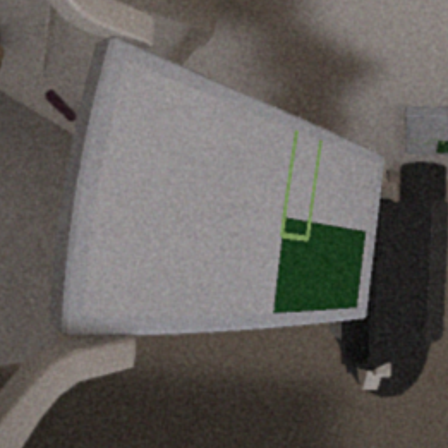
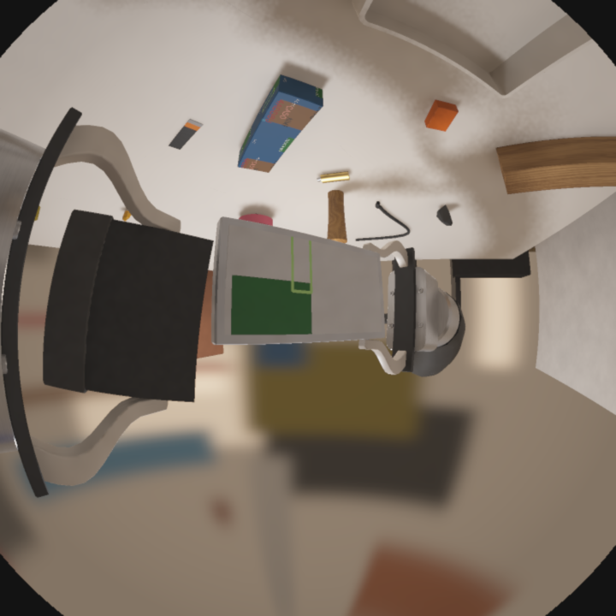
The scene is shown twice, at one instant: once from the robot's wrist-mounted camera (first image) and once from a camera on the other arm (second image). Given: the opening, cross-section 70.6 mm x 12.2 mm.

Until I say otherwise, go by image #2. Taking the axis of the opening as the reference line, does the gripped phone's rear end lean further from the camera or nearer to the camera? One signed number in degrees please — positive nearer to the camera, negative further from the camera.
-1

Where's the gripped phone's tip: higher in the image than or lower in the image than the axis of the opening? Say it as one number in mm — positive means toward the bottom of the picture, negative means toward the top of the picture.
-22

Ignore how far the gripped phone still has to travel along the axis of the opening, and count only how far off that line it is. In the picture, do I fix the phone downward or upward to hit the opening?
Fix it downward in the picture.

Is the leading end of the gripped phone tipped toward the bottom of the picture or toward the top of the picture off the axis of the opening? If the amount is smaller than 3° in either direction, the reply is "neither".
down

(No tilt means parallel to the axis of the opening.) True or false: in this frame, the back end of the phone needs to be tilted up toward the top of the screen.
False

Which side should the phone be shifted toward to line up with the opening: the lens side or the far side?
the lens side

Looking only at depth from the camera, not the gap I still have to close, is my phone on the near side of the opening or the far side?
It's on the far side.

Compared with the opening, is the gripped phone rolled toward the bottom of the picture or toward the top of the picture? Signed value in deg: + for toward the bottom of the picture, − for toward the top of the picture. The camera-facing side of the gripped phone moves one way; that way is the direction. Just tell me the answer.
-1
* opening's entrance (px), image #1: (359, 286)
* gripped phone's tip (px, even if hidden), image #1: (366, 235)
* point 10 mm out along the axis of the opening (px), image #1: (345, 288)
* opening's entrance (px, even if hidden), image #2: (198, 320)
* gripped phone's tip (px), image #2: (214, 278)
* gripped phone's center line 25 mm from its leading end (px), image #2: (258, 282)
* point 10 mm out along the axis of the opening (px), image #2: (218, 323)
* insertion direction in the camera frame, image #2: [-0.84, -0.15, -0.53]
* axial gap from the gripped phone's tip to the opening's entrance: 6 mm
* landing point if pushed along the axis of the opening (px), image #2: (203, 276)
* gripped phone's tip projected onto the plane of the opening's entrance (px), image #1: (373, 234)
